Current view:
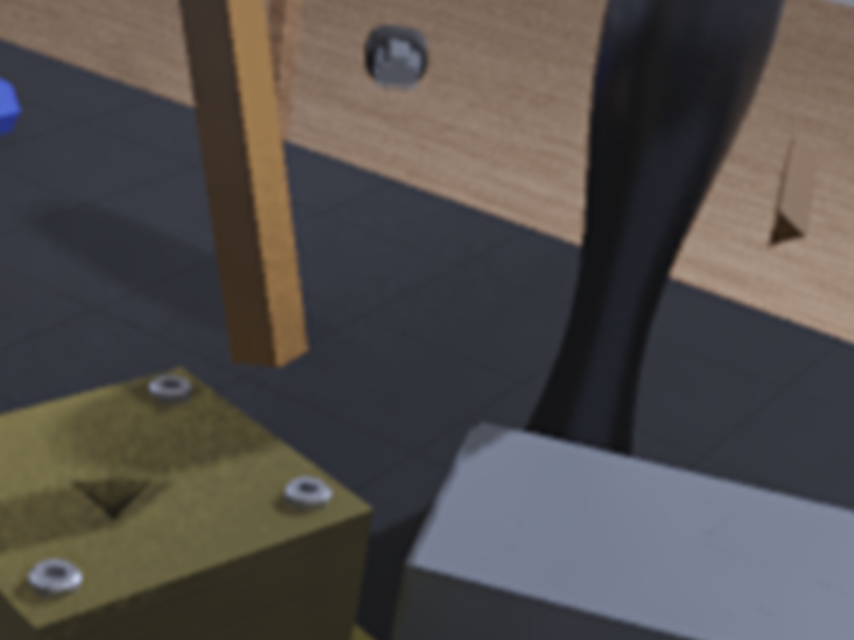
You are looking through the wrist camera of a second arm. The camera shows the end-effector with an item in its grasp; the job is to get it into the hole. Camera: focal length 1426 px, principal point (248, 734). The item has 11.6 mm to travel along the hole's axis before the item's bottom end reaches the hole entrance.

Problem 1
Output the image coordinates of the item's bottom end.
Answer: (272, 360)

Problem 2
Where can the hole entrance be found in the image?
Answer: (111, 493)

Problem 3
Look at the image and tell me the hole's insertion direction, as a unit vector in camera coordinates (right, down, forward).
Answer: [-0.08, 0.75, 0.66]

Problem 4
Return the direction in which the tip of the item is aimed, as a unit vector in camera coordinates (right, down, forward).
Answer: [0.14, 0.90, 0.42]

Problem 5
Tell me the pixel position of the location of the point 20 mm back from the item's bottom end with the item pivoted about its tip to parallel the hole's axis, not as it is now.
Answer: (289, 189)

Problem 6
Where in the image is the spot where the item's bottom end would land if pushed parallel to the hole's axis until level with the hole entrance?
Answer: (263, 447)

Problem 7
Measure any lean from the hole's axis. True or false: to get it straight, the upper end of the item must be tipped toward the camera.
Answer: True

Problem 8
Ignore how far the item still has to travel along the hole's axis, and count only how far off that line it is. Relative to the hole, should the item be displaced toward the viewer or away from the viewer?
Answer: Toward the viewer

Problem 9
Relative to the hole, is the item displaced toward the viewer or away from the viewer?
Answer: Away from the viewer

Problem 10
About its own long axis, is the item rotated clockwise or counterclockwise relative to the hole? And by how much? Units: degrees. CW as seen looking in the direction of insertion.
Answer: 0°

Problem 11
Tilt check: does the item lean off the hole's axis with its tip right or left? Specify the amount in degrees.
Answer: right, 13°

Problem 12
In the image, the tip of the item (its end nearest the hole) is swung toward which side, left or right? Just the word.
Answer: right
